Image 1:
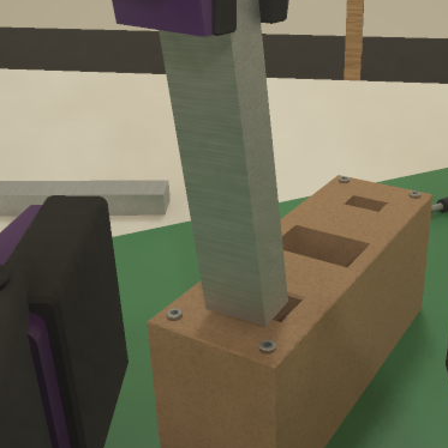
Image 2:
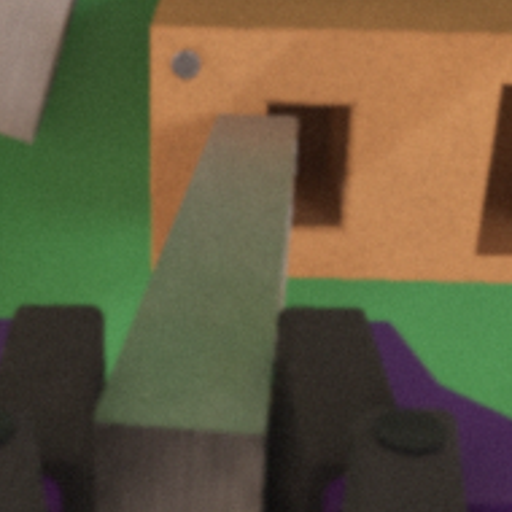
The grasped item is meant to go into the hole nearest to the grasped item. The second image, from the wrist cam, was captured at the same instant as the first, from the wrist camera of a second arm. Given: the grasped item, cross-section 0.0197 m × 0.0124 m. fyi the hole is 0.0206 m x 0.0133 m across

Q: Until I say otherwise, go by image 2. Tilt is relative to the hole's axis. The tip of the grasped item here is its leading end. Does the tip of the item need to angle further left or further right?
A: Further left
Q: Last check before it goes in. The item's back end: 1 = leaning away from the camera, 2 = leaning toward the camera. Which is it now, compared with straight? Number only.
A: 2
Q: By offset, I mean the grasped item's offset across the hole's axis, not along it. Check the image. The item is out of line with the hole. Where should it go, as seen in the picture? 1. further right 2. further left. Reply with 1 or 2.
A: 1
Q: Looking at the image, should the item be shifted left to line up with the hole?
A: No
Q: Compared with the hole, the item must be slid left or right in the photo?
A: Right
